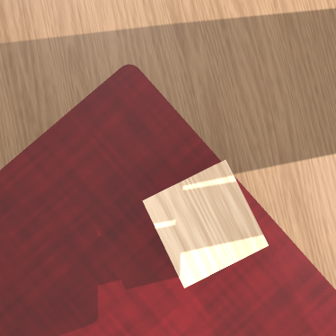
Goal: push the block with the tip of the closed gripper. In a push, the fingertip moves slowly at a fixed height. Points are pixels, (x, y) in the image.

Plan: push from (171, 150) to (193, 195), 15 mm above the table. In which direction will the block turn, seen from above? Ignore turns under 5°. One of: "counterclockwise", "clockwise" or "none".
none
